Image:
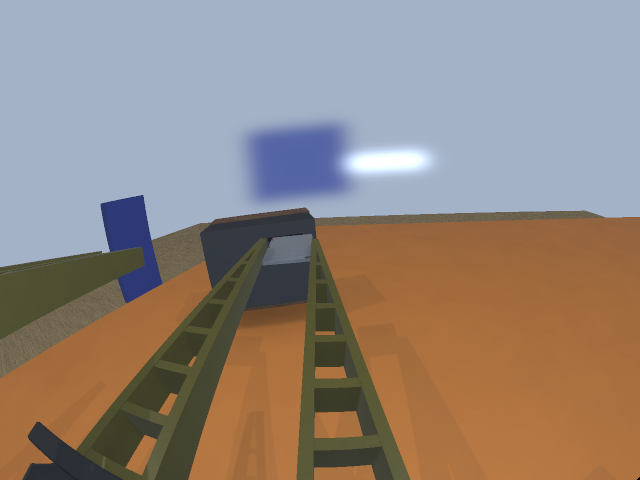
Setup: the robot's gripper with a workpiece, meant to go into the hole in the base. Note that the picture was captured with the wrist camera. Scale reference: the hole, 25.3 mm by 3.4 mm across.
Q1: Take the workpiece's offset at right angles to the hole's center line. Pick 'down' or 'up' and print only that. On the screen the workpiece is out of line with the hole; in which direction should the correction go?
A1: down

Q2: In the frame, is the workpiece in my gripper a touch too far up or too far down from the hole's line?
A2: up

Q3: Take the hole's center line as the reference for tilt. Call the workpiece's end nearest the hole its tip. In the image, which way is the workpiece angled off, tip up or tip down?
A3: Tip up

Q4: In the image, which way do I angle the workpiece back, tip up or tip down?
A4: Tip down

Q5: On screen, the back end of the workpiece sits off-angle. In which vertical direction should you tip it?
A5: Up

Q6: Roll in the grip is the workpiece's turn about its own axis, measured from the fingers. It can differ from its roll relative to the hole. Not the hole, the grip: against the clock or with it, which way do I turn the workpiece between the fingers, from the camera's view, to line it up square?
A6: with

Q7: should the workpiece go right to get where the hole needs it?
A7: no

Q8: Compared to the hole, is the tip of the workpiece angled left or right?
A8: Right.
